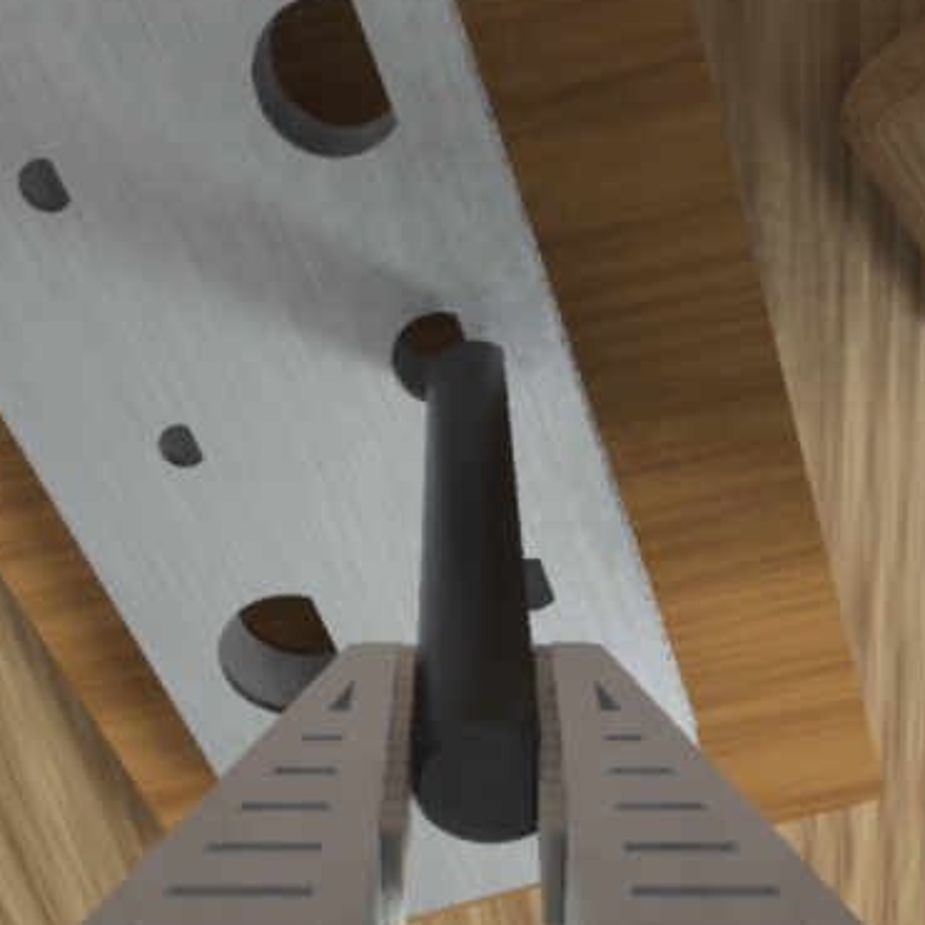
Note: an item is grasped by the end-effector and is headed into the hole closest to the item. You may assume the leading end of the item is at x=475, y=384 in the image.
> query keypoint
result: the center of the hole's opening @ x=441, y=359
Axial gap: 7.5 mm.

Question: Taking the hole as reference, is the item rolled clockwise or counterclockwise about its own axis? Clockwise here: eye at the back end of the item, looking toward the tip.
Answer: Clockwise
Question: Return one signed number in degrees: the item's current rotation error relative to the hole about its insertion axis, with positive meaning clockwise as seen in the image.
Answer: 19
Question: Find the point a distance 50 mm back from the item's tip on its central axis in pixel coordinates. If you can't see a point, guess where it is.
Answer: x=484, y=587
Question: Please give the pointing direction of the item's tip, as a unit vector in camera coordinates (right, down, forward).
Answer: [-0.02, -0.51, 0.86]
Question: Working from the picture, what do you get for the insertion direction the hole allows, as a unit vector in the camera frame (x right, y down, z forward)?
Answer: [-0.02, -0.51, 0.86]
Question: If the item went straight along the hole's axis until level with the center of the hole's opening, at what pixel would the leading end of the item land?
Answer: x=474, y=362
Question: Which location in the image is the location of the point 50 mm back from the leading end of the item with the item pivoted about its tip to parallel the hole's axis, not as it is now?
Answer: x=484, y=587
